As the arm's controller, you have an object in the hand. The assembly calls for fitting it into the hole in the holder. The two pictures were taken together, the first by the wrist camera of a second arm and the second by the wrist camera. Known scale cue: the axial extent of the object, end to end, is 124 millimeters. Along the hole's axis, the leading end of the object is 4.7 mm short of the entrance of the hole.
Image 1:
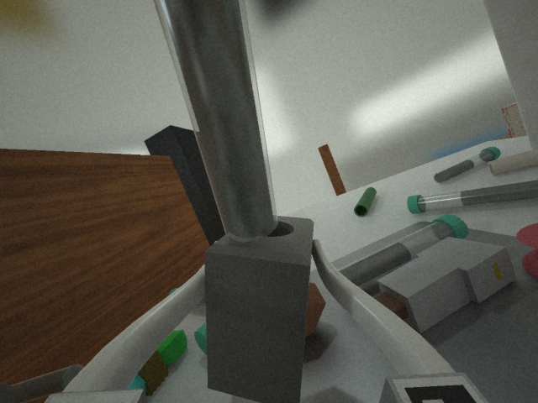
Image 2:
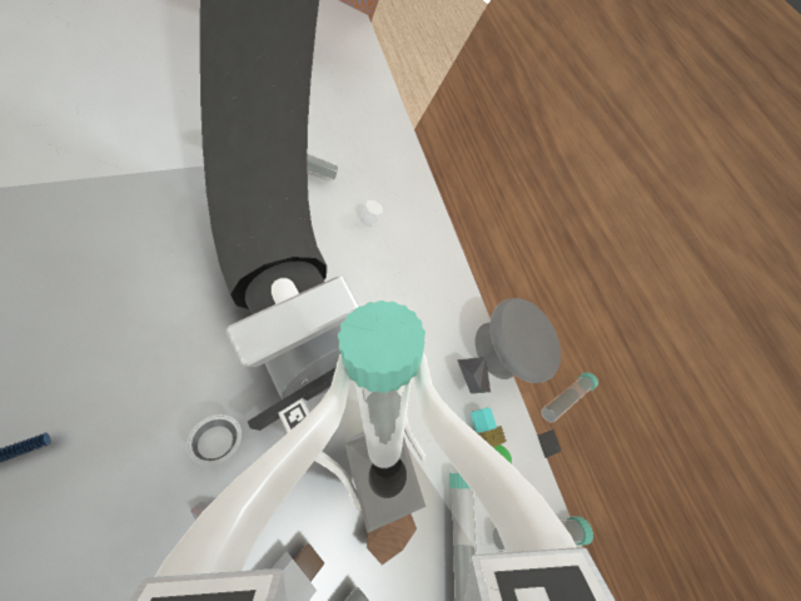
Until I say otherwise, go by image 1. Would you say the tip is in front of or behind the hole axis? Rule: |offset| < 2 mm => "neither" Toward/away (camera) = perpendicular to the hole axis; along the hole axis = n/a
in front

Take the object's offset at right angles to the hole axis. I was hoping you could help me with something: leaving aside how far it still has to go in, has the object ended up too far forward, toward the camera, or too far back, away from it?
forward

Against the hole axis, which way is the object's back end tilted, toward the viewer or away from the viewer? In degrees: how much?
toward, 18 deg

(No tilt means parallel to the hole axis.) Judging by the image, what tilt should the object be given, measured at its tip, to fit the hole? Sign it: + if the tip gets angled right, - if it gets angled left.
-11°
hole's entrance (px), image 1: (268, 227)
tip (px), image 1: (252, 226)
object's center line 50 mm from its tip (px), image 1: (216, 69)
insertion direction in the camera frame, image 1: [-0.04, 0.98, 0.18]
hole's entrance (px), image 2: (387, 475)
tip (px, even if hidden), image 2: (384, 449)
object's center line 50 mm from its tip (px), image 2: (384, 421)
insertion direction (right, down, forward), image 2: [-0.09, 0.34, 0.94]
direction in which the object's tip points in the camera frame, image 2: [-0.07, 0.65, 0.76]
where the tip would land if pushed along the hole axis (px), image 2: (384, 448)
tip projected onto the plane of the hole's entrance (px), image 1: (251, 238)
